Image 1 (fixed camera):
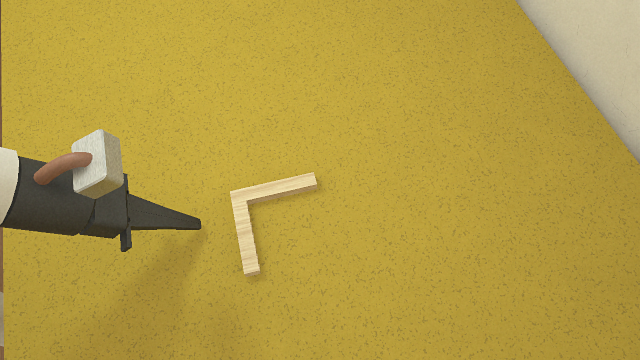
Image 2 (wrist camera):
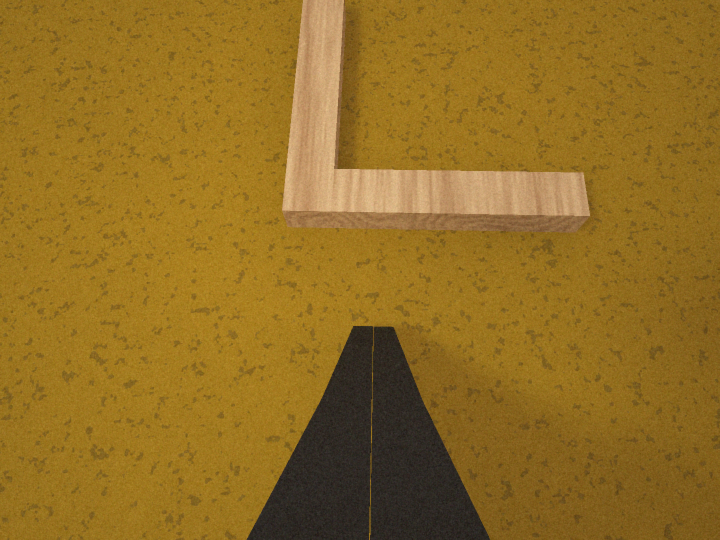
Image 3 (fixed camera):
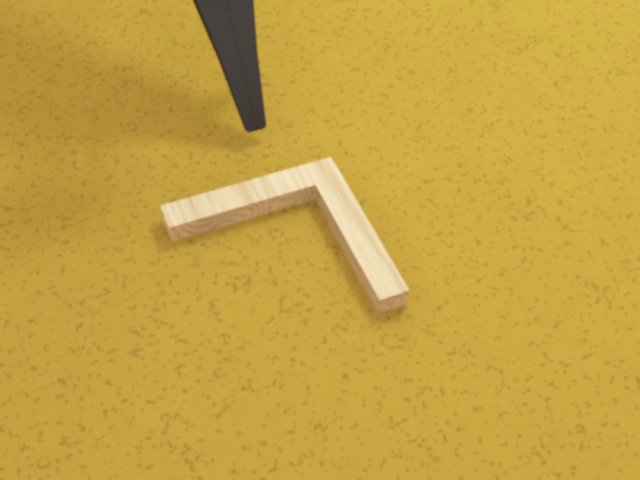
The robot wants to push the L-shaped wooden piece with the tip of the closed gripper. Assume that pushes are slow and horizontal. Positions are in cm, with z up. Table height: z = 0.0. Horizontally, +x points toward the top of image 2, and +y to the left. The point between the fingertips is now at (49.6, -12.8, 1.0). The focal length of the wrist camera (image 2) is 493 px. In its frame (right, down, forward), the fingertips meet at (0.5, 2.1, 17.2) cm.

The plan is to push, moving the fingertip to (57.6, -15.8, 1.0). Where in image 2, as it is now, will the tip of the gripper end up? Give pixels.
(444, 140)

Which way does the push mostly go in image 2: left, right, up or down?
up

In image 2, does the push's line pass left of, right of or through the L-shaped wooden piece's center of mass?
Right of it

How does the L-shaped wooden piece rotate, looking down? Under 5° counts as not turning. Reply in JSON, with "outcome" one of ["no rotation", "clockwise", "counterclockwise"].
{"outcome": "counterclockwise"}
